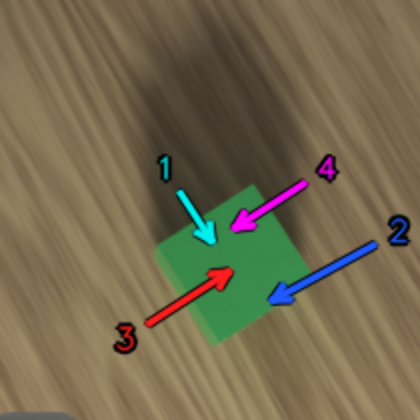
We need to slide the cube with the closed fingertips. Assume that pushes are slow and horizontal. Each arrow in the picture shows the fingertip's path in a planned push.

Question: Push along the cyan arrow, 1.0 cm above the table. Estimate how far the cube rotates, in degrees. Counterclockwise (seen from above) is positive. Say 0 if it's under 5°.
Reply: 0
